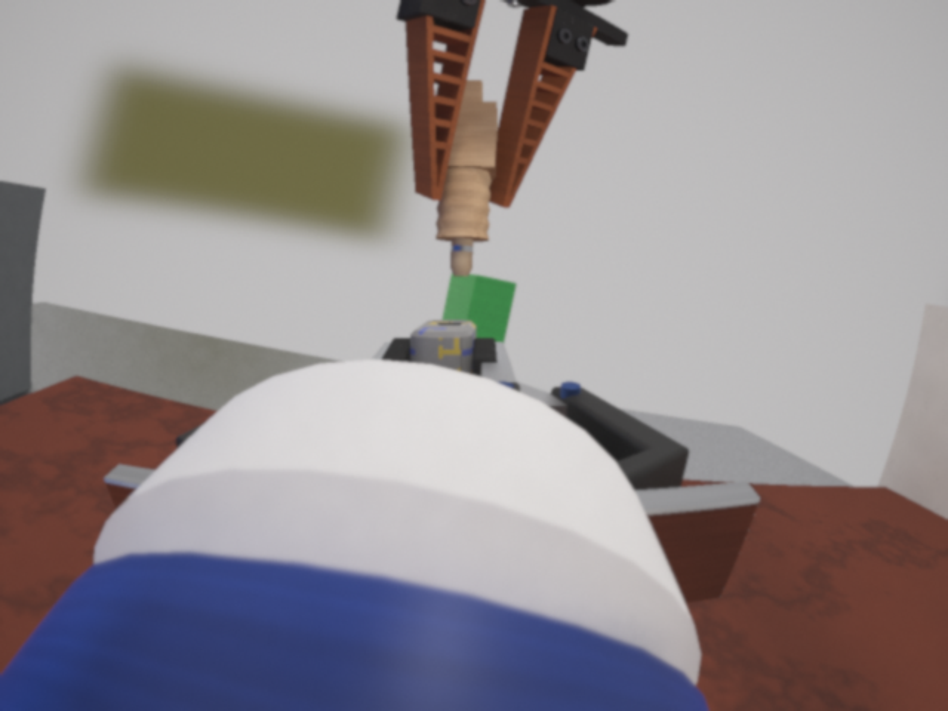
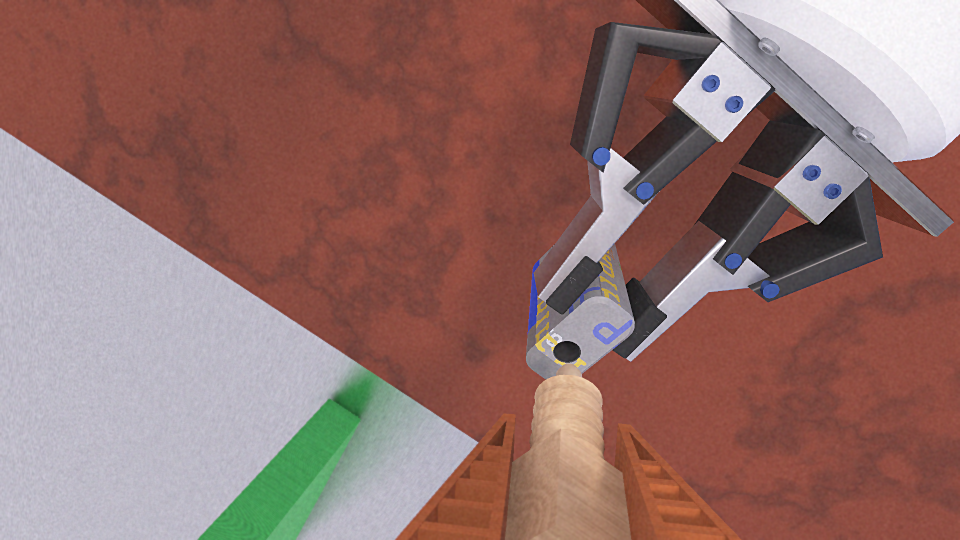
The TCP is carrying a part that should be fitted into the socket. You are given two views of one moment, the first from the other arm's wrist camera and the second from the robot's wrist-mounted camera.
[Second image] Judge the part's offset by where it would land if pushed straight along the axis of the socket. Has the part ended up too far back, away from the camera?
No
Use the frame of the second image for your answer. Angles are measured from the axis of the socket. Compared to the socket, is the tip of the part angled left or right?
Right.
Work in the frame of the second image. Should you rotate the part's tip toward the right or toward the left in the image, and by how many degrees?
Toward the left, 3°
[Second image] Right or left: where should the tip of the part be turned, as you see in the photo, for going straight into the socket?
left
